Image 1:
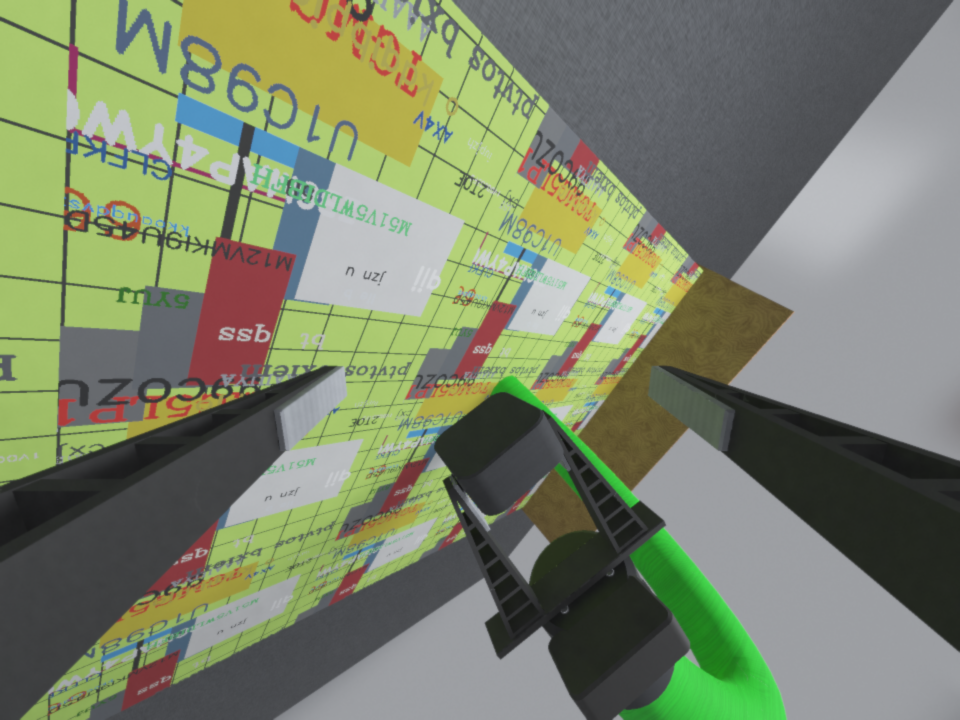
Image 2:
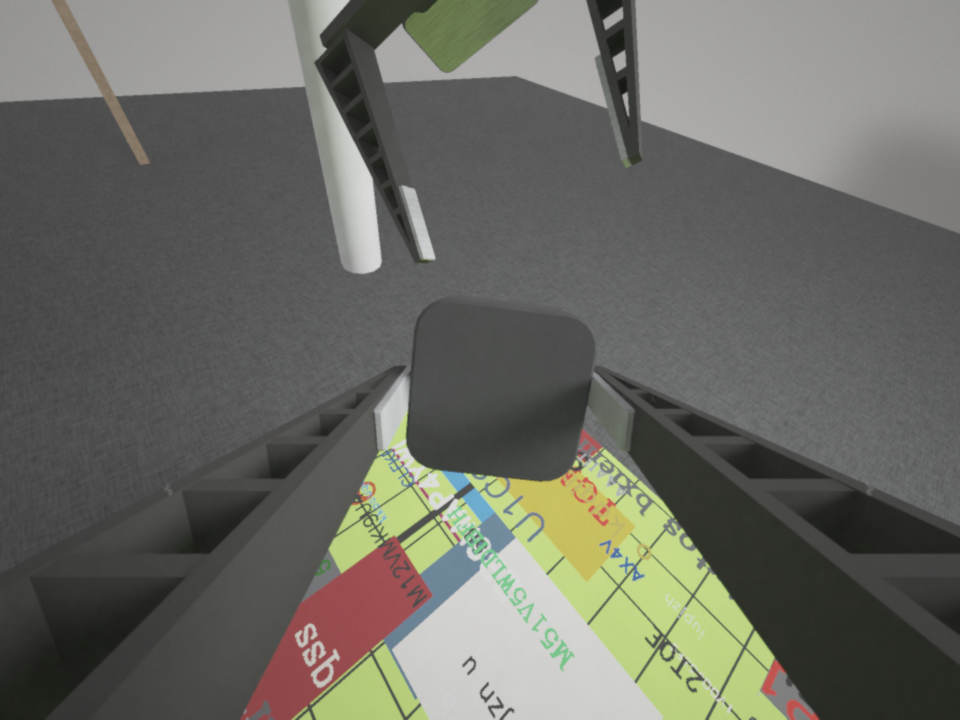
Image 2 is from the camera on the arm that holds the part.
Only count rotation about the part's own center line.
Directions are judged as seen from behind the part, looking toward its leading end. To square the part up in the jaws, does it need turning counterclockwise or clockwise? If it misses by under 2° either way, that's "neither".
Counterclockwise

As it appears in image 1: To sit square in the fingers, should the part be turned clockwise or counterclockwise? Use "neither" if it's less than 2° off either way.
Clockwise
